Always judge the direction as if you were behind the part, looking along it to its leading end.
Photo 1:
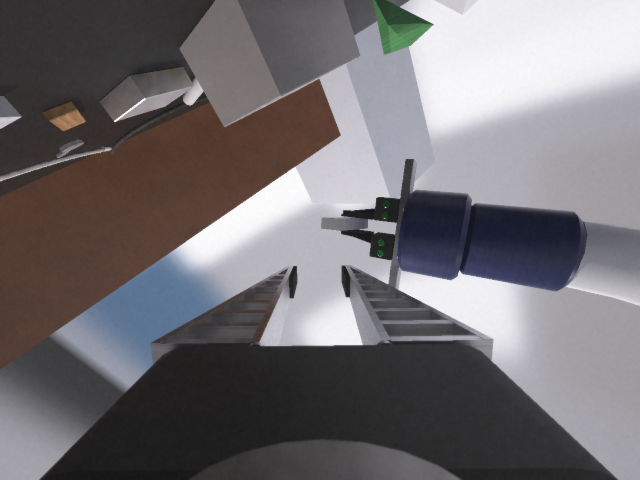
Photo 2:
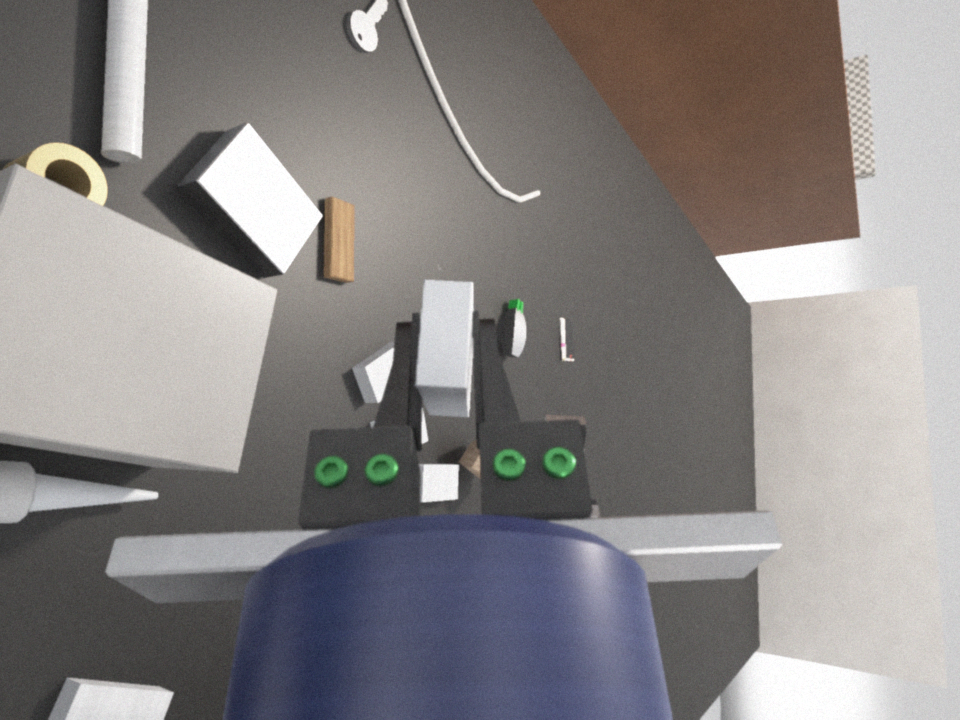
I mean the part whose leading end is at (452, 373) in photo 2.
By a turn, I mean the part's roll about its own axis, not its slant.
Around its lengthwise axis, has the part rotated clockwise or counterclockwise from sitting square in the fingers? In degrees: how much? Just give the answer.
Clockwise, 5 deg

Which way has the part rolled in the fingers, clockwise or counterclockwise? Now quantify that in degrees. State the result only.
Clockwise, 5 deg

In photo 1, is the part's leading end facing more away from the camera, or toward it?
Toward
